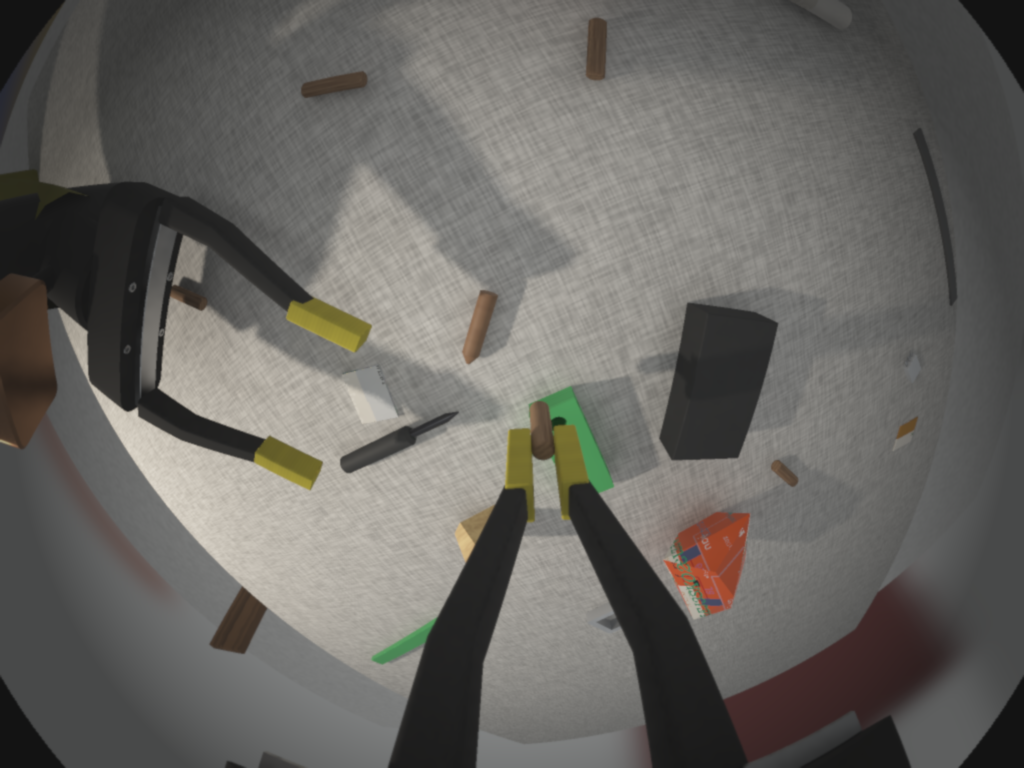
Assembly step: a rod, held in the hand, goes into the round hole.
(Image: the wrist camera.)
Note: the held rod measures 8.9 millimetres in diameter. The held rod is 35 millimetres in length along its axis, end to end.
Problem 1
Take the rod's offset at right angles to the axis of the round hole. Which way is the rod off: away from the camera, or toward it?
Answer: toward
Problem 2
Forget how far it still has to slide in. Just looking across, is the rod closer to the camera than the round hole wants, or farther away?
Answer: closer
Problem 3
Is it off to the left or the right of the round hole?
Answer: left
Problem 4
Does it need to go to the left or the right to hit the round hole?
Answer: right
